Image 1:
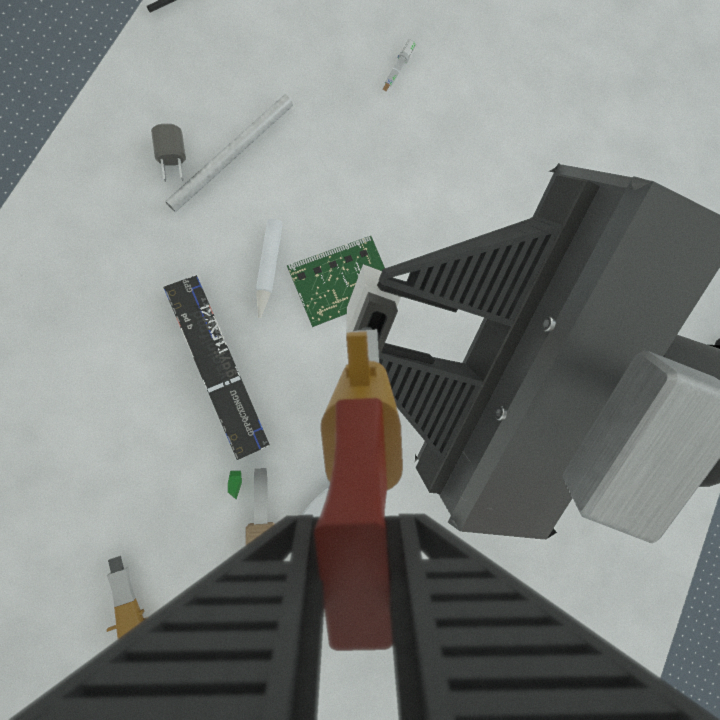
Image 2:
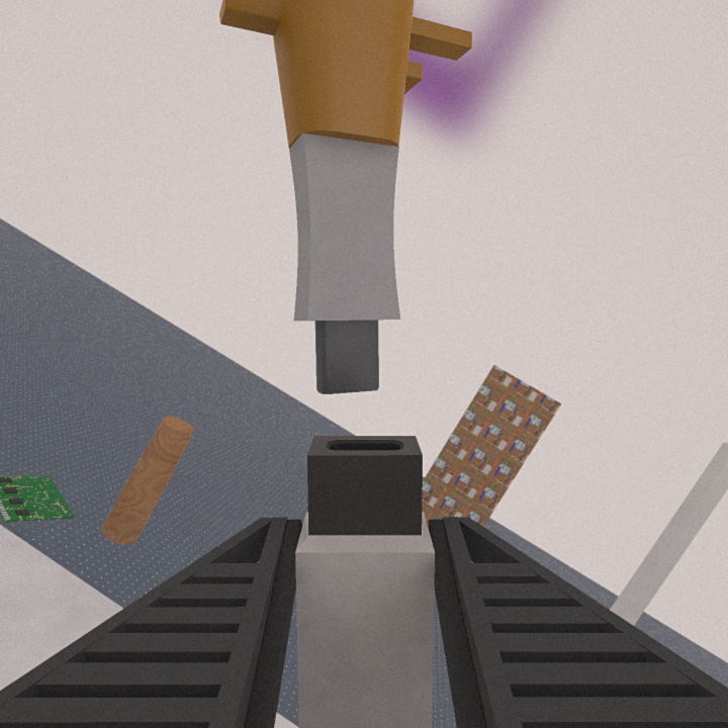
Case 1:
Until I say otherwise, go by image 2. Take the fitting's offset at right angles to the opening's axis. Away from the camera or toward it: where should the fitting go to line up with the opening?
Toward it
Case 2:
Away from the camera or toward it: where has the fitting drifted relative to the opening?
Away from it
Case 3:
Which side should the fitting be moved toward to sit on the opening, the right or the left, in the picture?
right
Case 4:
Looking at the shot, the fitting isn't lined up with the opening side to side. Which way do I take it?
Right
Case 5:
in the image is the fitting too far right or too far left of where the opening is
too far left
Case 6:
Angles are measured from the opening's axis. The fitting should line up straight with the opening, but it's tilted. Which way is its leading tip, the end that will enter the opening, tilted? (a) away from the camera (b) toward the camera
b
